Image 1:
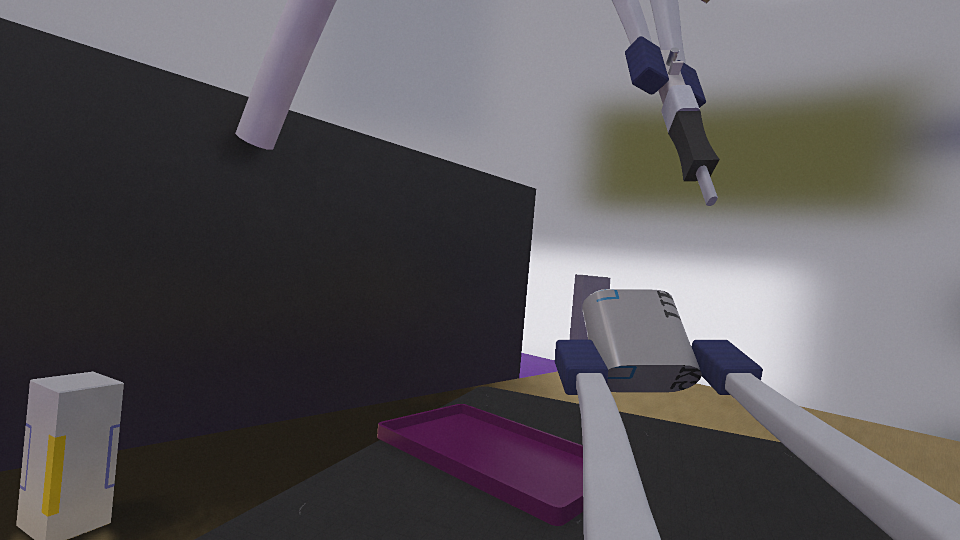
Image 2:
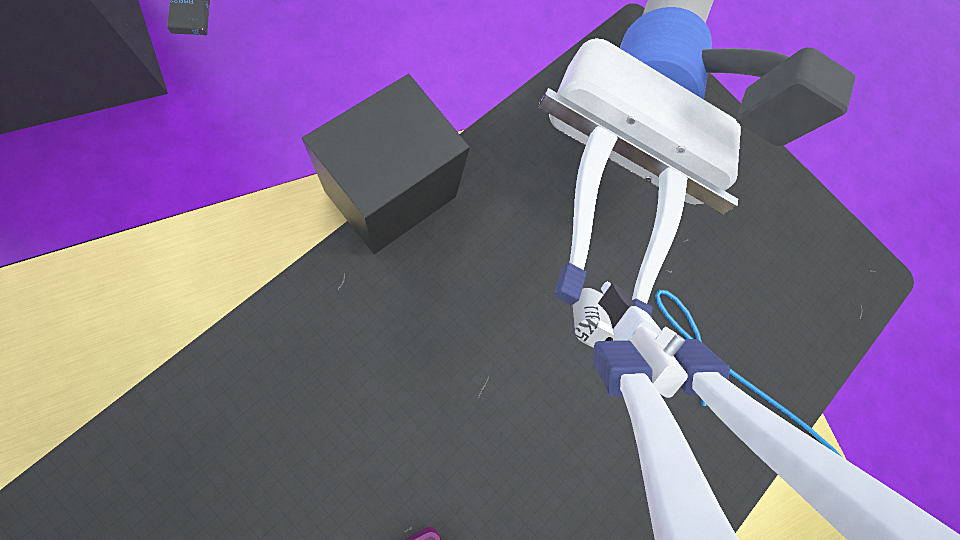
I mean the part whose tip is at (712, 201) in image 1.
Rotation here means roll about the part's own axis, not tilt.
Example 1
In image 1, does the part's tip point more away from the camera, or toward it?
Toward

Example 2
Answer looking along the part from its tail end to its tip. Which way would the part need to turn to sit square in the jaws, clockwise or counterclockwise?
Counterclockwise
